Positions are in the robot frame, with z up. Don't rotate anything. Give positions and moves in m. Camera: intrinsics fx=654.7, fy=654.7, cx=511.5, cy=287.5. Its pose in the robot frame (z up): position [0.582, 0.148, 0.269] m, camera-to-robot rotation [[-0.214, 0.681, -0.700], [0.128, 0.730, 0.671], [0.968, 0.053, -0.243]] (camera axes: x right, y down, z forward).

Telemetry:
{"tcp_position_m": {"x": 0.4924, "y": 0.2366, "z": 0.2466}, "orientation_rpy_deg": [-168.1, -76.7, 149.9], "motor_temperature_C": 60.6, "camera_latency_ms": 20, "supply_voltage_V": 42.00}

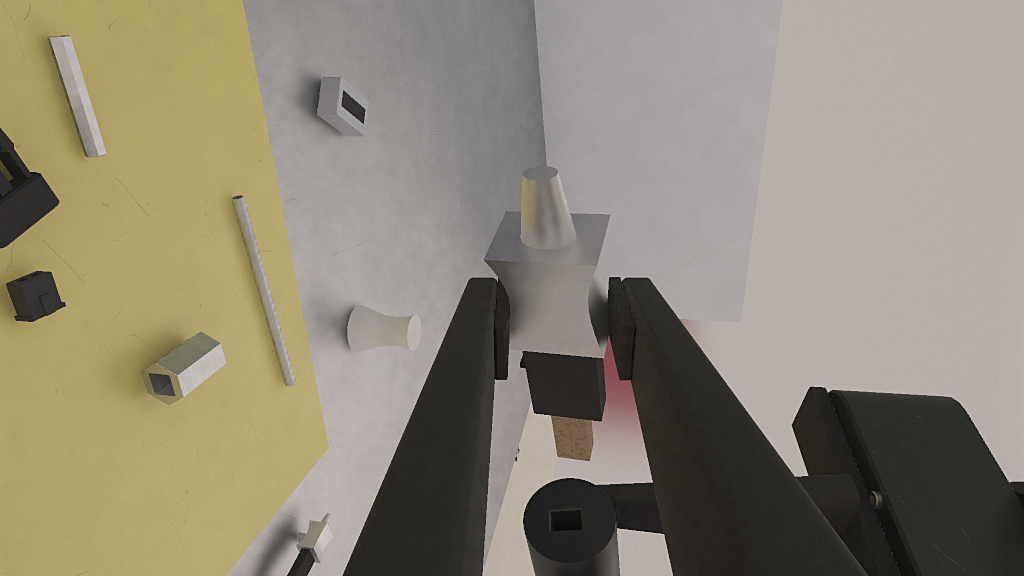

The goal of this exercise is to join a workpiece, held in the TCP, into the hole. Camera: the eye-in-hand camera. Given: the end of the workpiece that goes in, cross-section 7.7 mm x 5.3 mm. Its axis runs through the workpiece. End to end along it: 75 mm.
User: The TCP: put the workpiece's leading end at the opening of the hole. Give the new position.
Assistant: {"x": 0.4961, "y": 0.2637, "z": 0.2428}
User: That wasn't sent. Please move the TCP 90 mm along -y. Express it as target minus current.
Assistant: {"x": 0.0000, "y": -0.0900, "z": 0.0000}
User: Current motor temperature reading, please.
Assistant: 60.6 C
